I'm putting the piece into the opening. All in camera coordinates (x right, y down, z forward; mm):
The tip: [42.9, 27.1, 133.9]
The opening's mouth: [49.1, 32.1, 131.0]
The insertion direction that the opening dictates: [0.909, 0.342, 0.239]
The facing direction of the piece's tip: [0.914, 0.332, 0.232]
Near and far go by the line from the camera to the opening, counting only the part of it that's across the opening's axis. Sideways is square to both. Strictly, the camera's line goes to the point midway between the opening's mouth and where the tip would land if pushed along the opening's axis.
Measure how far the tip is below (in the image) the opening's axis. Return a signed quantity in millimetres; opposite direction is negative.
-2.9
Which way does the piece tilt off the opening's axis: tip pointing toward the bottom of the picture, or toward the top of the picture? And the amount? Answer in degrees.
0.6° up
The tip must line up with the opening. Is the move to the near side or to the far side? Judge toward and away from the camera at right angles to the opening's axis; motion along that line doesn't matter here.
near side
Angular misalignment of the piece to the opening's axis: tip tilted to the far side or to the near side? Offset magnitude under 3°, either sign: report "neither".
neither
